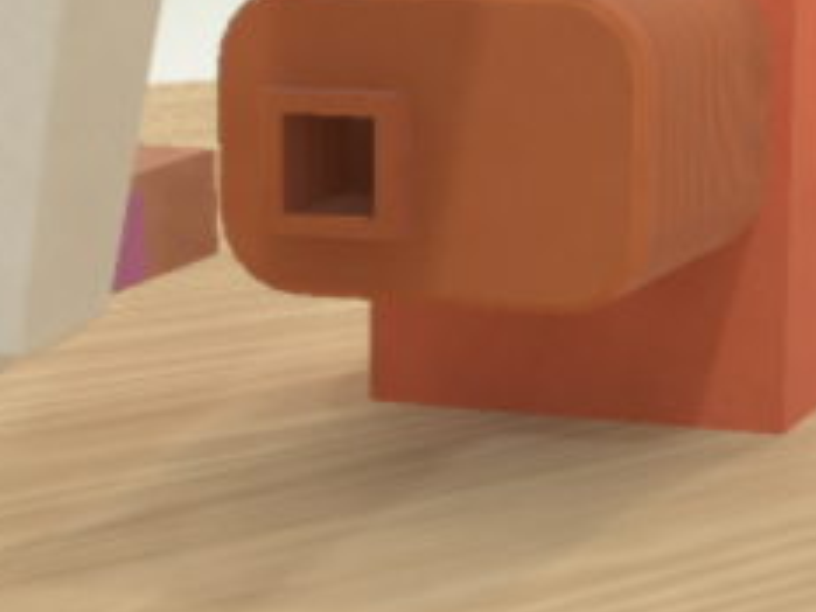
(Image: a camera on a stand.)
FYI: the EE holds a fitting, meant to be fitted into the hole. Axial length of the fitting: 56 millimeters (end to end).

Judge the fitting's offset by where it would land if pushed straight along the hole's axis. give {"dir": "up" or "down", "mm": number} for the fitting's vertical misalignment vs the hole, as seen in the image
{"dir": "up", "mm": 0.8}
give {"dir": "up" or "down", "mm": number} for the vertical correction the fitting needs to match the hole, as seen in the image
{"dir": "down", "mm": 0.8}
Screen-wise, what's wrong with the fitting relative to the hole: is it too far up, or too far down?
It's too far up on the screen.
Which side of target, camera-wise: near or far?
Near.
